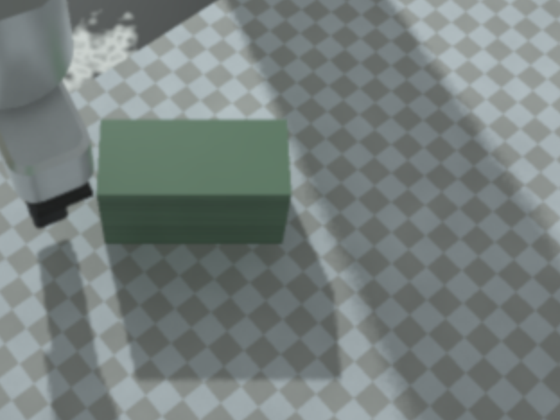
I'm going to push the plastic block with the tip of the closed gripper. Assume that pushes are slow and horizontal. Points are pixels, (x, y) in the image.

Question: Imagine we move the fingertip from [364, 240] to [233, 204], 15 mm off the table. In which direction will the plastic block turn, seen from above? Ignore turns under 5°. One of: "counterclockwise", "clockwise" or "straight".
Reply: straight
